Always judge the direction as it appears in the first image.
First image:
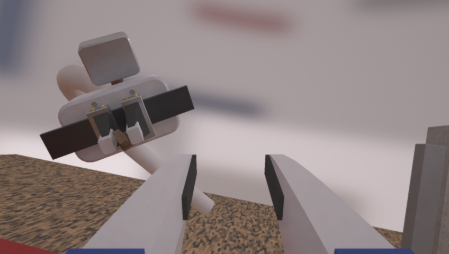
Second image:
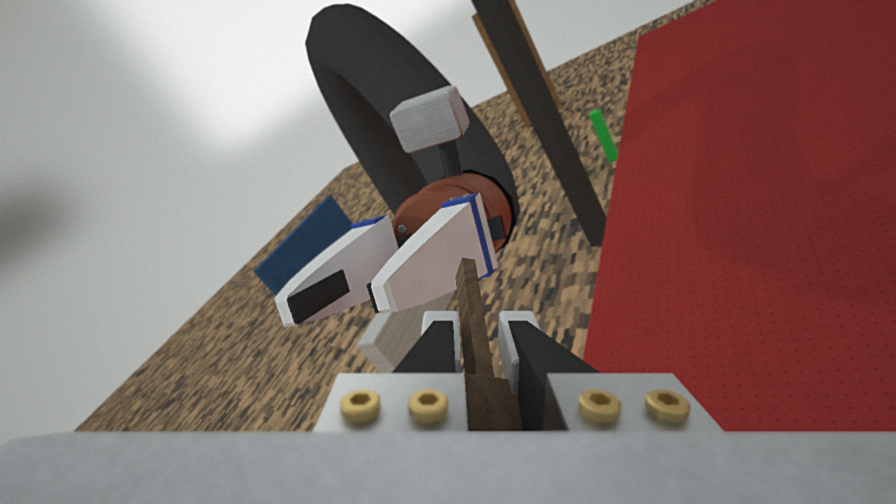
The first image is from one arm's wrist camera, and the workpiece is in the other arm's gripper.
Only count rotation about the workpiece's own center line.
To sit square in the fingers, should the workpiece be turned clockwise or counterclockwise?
Clockwise
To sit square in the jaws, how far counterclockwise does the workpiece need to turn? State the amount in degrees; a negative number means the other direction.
-14
